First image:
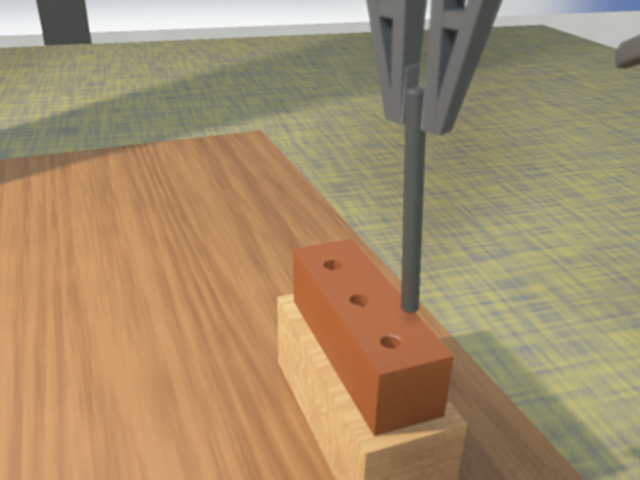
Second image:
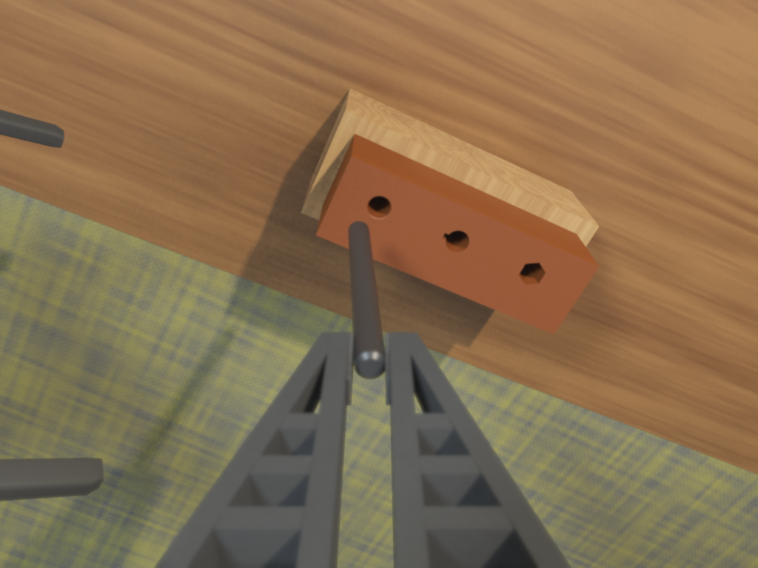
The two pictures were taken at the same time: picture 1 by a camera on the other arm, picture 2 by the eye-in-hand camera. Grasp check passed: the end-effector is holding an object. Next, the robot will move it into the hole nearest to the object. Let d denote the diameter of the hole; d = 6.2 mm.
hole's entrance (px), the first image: [390, 341]
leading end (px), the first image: [409, 309]
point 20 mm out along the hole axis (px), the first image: [395, 285]
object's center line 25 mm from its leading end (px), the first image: [412, 231]
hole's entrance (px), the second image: [379, 207]
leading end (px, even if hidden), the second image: [358, 229]
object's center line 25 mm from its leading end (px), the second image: [362, 271]
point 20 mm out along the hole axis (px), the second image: [379, 236]
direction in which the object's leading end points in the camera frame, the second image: [-0.06, -0.43, 0.90]
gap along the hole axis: 14 mm
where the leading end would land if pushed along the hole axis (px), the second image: [360, 210]
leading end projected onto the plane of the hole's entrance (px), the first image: [405, 348]
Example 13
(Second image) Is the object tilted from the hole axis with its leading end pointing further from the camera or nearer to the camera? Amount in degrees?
1 degree further
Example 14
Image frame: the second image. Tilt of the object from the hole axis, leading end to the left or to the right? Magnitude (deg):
3 degrees left
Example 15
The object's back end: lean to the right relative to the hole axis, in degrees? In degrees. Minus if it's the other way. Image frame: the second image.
3
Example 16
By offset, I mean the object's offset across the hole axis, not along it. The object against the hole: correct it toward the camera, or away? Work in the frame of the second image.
toward the camera
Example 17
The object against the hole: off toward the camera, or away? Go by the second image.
away
